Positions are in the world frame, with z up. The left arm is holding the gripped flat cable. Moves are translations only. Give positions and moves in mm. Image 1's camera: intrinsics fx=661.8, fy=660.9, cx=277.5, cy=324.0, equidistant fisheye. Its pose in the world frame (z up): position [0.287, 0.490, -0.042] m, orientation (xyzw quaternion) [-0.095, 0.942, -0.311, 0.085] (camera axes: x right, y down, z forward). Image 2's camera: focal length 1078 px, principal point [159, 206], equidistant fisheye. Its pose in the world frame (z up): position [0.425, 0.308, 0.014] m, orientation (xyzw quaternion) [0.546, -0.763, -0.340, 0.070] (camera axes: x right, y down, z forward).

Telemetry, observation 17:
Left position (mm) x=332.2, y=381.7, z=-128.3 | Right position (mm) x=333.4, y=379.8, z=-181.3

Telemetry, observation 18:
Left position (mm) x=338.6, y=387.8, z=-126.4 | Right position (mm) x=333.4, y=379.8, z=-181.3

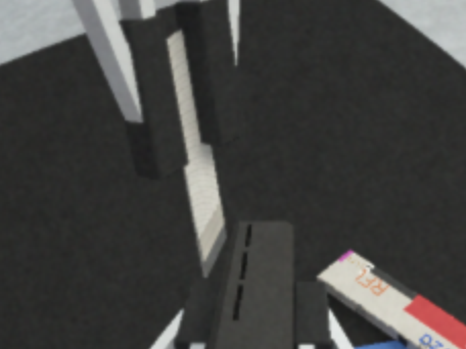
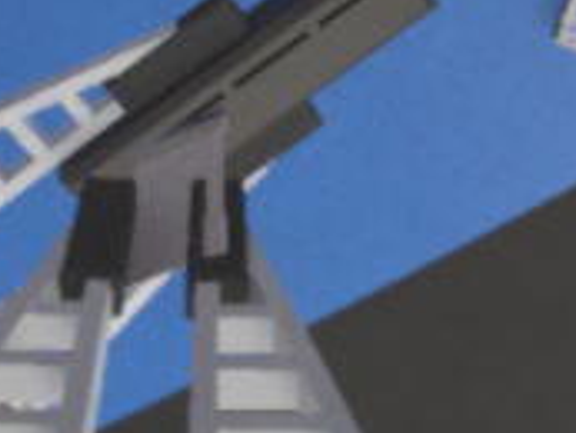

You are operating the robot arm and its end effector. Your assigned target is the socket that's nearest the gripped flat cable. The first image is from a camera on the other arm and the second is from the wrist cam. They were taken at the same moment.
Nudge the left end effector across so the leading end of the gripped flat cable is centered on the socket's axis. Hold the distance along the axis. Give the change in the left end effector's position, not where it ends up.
x=-4.8, y=-0.8, z=-0.3

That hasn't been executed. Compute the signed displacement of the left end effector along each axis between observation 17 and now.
x=6.4, y=6.1, z=1.9

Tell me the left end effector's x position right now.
338.6 mm
